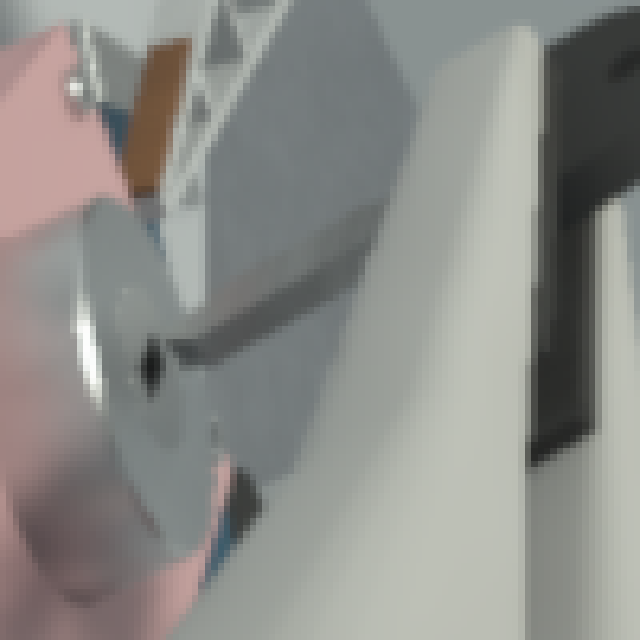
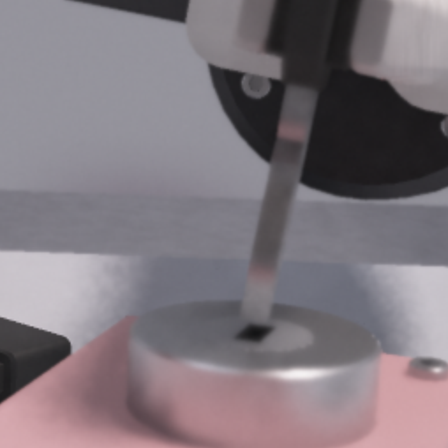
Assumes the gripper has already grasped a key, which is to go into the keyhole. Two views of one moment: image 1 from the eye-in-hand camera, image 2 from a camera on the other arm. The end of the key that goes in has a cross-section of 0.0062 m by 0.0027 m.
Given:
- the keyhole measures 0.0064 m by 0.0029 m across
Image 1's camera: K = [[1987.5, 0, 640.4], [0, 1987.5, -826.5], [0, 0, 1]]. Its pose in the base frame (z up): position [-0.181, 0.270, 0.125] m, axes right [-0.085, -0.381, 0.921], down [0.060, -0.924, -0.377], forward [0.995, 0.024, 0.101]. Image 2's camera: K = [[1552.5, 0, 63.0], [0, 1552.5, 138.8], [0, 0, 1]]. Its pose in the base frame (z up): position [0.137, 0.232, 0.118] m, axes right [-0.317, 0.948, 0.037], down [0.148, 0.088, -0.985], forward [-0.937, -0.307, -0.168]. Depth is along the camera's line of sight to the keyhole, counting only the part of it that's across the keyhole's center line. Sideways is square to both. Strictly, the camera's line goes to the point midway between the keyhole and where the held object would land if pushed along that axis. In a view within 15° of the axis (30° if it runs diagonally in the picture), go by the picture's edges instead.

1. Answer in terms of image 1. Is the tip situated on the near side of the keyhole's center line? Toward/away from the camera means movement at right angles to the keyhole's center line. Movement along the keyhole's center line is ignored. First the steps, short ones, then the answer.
Image 1: tip at (176, 347), keyhole at (151, 366)
Image 2: tip at (253, 319), keyhole at (254, 333)
Let g be the gap along the axis, d the offset away from image 1's camera, and s the offset downward in image 1
s ≈ -0.5 mm
In image 1 it looks 2.1 mm out along the axis: 0.96 g + 0.3 d = 2.1
In image 2 it looks -0.2 mm across the axis (right is positive): -0.55 d - 0.84 s = -0.2
Solving: g = 1.8 mm, d = 1.1 mm
Final answer: no
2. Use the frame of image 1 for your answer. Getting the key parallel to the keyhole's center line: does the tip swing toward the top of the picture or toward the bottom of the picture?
up
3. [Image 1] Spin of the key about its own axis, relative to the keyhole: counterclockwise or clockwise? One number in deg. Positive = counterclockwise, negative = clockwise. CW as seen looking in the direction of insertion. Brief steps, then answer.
Across its tip, its midline runs from (167, 333) to (184, 362)
Matched to the keyhole, that would run from (168, 331) to (184, 363)
So it's rolled about 8° counterclockwise
Final answer: 8
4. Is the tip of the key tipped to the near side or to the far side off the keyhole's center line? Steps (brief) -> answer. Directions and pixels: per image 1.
If it were straight, the key would be seen about 73° from end-on
It's seen about 65° from end-on
Its rear end leans 73 - 65 = 8° to the near side, so its tip points to the far side
Final answer: far side
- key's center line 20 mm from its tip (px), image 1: (397, 221)
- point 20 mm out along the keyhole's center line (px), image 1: (391, 255)
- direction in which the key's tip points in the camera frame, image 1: [-0.87, 0.50, 0.00]
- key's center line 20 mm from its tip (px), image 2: (294, 130)
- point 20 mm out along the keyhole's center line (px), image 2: (266, 144)
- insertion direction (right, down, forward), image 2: [-0.04, 0.99, 0.17]
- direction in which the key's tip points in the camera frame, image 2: [-0.19, 0.98, 0.10]
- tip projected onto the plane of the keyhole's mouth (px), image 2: (252, 336)
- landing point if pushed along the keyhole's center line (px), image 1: (153, 358)
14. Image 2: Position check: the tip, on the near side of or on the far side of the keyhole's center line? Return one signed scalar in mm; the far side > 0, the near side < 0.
-1.2
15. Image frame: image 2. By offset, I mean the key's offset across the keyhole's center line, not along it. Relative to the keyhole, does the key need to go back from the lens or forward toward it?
Back from the lens, 1.2 mm.
